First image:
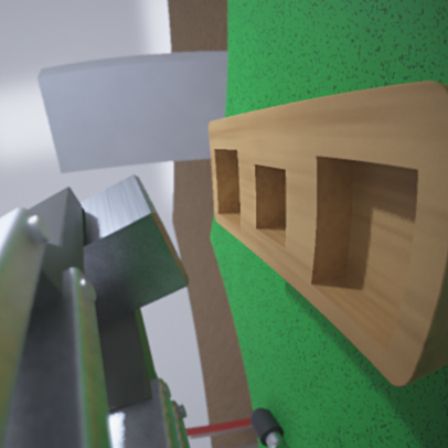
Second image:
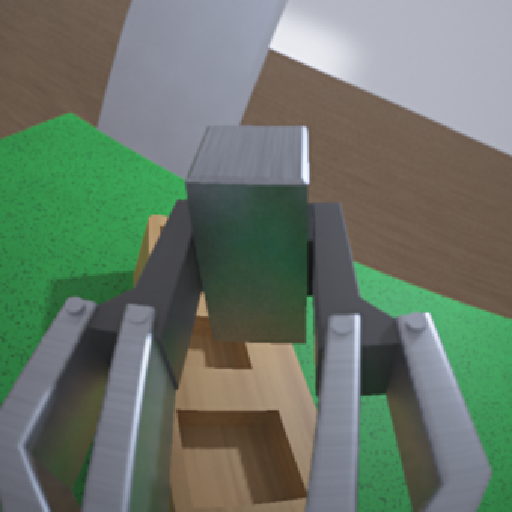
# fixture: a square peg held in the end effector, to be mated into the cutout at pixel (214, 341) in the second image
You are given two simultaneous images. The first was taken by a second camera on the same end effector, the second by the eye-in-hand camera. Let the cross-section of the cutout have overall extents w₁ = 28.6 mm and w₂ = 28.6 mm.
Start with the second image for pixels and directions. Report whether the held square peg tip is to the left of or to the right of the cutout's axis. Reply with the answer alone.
right
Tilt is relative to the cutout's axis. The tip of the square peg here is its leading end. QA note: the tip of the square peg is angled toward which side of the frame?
Right
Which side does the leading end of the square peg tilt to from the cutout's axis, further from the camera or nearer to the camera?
further
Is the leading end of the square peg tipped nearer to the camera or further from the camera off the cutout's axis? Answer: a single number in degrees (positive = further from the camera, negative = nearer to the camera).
10
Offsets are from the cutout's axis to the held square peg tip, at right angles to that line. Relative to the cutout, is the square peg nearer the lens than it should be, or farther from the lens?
Nearer
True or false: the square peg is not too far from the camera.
True
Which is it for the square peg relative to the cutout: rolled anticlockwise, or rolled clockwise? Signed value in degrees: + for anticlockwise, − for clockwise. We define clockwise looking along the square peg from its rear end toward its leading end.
-17
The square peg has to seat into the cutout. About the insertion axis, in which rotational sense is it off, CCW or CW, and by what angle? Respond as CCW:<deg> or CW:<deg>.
CW:17
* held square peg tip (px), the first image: (163, 225)
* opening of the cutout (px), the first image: (269, 202)
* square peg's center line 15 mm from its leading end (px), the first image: (121, 247)
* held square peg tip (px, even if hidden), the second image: (262, 312)
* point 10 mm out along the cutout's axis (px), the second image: (220, 328)
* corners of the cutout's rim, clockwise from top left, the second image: (177, 313), (239, 319), (253, 369), (184, 366)
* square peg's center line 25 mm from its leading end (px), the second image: (258, 259)
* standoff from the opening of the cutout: 46.5 mm
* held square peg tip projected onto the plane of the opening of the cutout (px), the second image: (223, 383)
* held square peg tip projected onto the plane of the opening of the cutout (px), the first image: (295, 212)
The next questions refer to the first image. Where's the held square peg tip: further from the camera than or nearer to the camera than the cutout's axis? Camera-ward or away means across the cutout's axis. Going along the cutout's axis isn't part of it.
nearer
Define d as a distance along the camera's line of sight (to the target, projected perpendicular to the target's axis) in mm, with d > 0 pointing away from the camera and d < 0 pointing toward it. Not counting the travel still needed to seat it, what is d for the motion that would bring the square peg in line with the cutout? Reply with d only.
20.9
